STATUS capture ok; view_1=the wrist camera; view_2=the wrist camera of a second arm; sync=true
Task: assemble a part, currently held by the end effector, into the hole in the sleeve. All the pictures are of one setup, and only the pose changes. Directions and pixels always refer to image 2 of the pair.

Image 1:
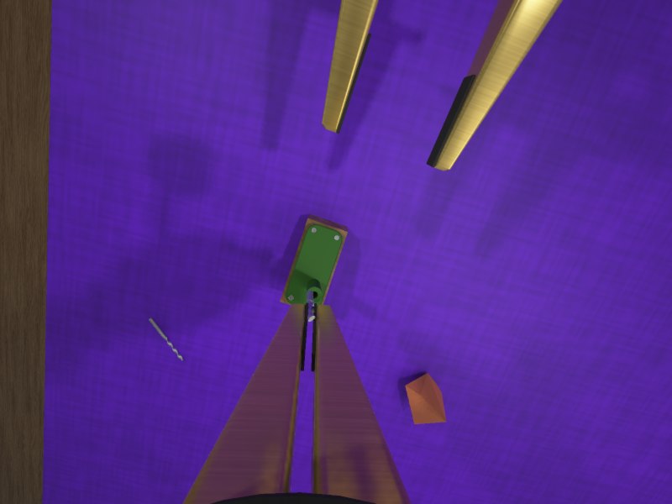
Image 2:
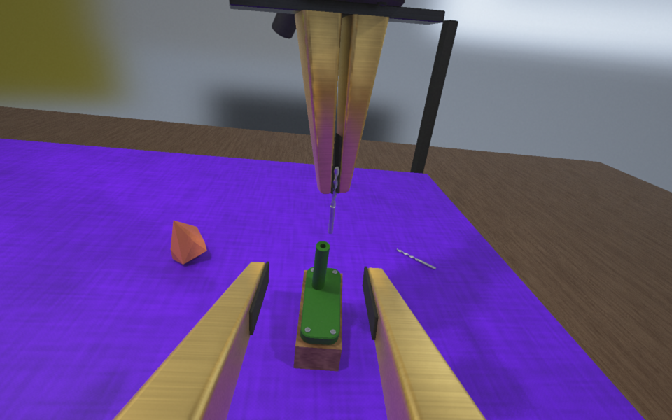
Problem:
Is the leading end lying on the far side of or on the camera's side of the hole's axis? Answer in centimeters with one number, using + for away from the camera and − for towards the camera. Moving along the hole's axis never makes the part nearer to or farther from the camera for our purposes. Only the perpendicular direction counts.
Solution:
-0.26

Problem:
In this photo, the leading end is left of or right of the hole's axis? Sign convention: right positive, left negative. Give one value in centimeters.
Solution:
0.41
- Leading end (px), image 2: [330, 232]
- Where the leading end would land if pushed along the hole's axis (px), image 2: [328, 249]

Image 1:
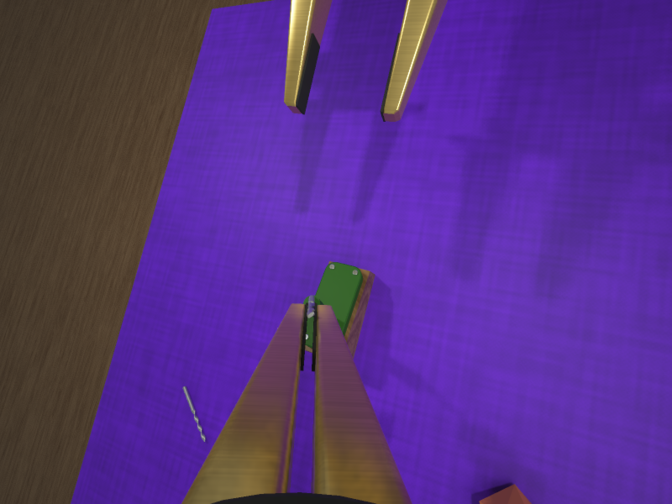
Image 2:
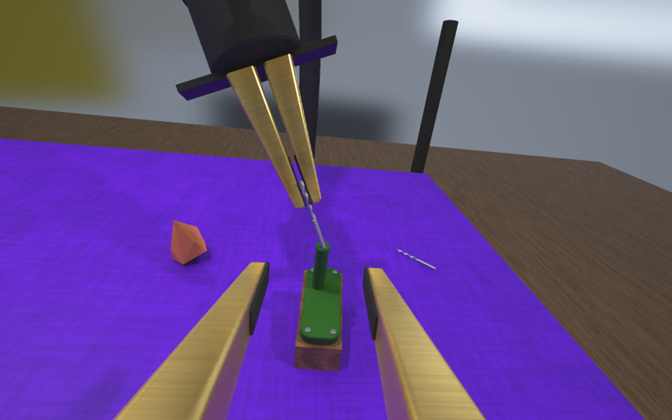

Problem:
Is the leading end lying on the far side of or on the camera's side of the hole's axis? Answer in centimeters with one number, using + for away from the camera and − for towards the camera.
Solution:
-0.32

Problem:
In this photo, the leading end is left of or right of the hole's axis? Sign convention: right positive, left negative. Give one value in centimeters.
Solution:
0.10
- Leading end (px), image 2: [324, 248]
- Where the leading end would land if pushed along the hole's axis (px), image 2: [323, 249]

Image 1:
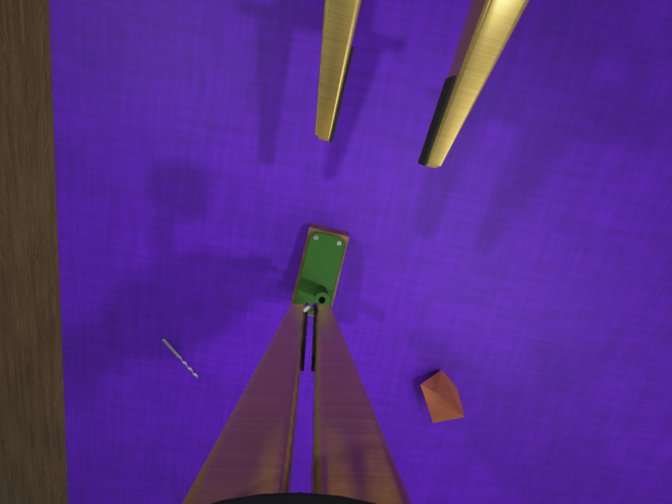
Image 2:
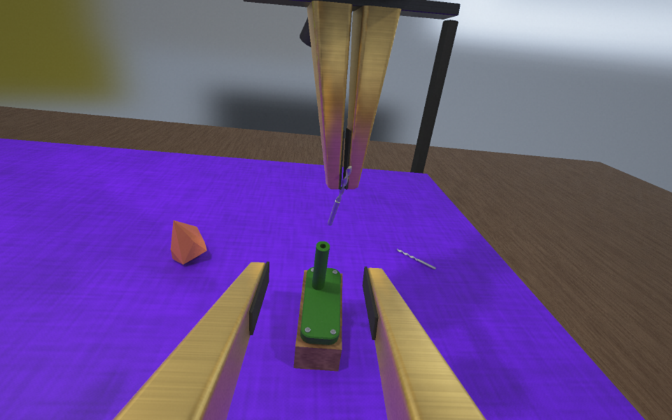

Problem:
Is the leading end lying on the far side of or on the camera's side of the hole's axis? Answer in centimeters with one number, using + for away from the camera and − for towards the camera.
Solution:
0.09

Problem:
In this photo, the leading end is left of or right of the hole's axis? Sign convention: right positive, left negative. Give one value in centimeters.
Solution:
0.28
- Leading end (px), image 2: [329, 224]
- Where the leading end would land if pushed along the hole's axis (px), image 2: [326, 245]

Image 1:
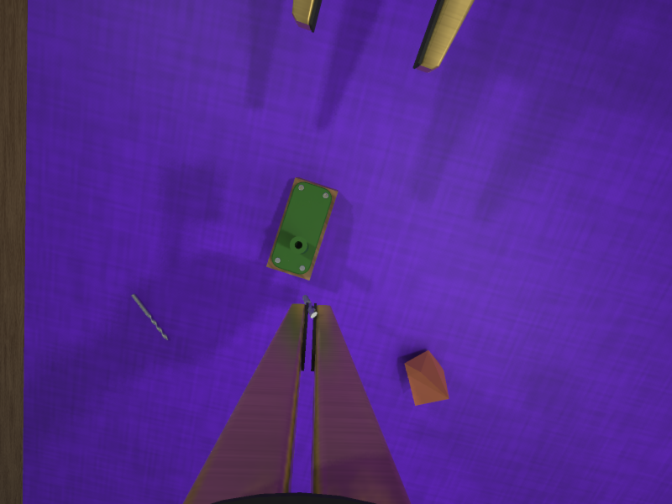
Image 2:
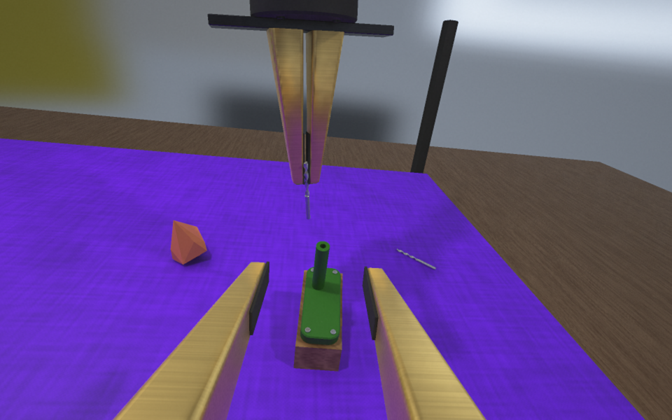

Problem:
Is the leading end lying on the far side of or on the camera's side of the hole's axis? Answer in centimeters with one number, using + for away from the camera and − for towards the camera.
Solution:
2.90

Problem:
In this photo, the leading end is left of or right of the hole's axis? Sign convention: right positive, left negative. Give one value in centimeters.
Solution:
-1.38
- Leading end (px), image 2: [308, 218]
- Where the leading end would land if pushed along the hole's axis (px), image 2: [308, 218]
